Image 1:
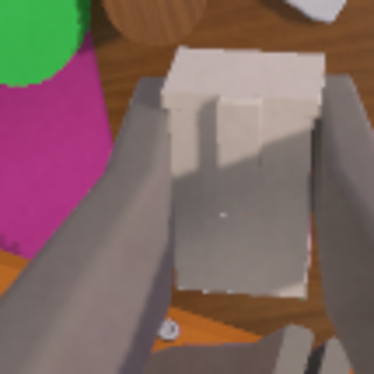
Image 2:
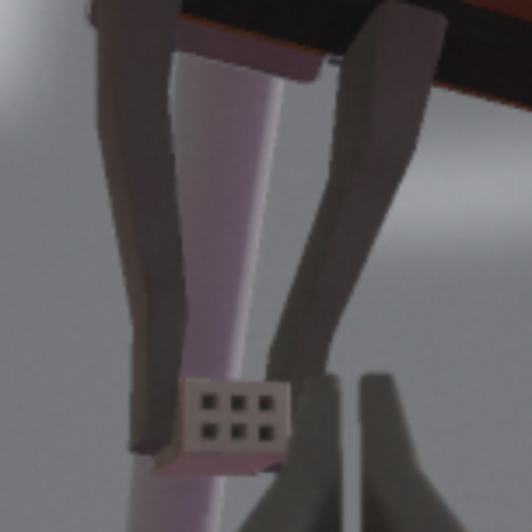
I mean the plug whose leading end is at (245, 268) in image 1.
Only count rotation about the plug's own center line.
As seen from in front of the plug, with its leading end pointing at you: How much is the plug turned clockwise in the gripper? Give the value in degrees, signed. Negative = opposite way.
-7

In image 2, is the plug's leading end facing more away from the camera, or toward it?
Toward
